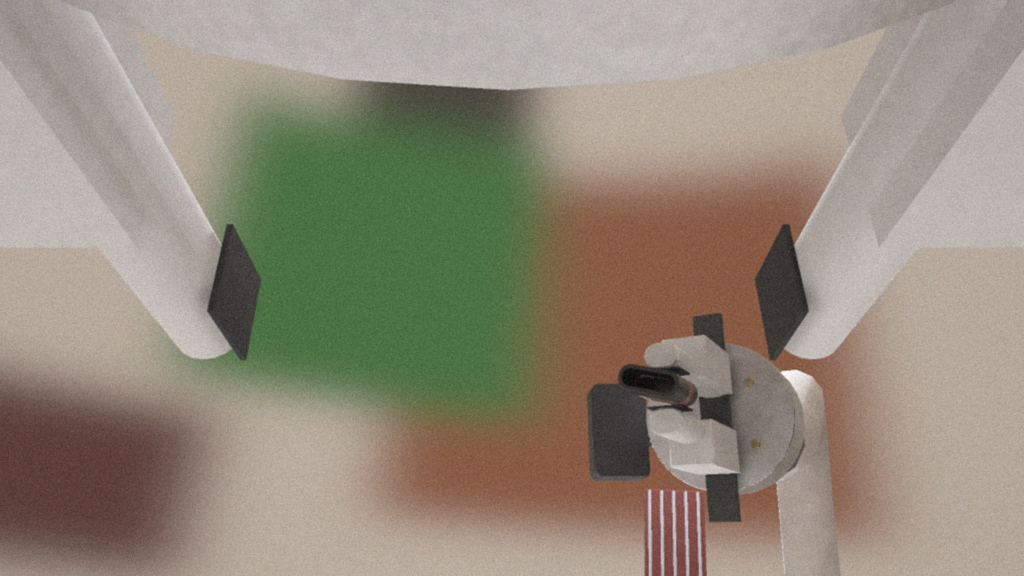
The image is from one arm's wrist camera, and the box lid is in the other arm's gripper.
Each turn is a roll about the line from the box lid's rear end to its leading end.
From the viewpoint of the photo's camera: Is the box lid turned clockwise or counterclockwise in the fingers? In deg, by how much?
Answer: clockwise, 16°
